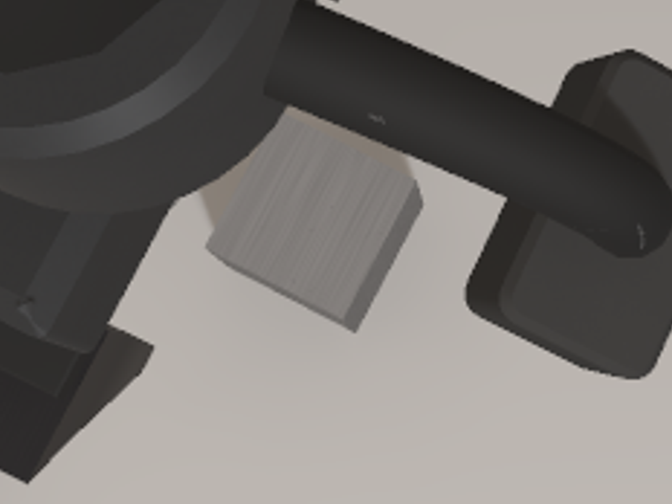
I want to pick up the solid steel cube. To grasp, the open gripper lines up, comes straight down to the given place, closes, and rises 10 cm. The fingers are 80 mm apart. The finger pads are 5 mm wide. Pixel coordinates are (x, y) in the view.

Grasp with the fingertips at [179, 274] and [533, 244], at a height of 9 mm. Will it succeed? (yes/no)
yes
